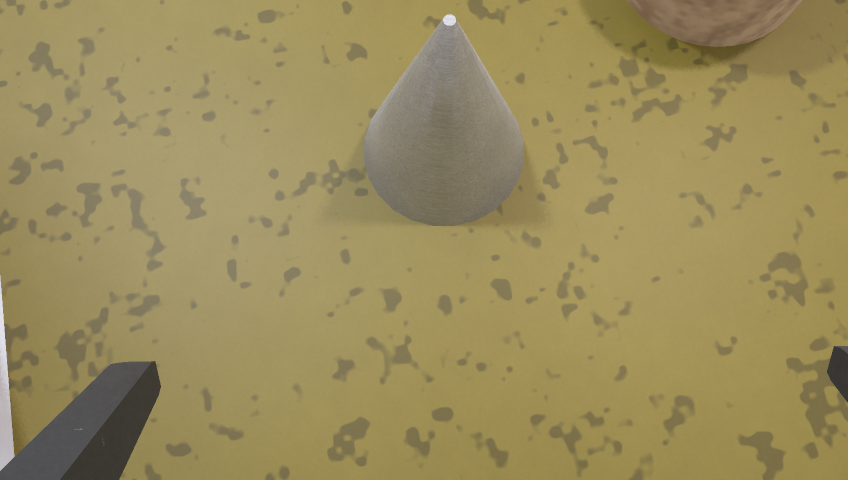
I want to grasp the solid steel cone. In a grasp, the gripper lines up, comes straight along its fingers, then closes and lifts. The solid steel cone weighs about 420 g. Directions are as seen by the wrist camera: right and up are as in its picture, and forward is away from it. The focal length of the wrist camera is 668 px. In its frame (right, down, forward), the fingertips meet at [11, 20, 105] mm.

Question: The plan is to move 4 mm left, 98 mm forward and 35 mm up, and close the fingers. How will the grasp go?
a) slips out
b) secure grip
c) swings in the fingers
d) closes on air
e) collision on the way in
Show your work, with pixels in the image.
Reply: Open fingertips: [271, 195] and [619, 187]
Their height above the table: 10 mm
Way in: clear.
The fingers overlap it by 7 mm from their tips.
They meet a corner or a slope.
That's too steep for friction to hold.
Answer: a

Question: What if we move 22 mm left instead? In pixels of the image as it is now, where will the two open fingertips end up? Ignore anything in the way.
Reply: [18, 373] and [689, 359]

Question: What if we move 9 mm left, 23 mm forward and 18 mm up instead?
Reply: [160, 257] and [712, 244]

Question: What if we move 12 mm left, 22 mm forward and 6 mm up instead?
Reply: [139, 318] and [694, 306]

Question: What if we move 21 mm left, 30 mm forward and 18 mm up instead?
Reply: [114, 257] and [637, 245]
